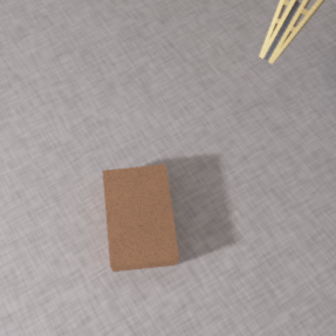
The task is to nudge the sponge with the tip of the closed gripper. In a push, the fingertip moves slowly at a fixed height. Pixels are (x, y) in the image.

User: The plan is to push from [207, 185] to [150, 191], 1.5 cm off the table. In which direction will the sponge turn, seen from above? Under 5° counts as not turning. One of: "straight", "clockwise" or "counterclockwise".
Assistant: counterclockwise

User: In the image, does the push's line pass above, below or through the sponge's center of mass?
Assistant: Above it

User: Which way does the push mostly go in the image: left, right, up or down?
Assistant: left
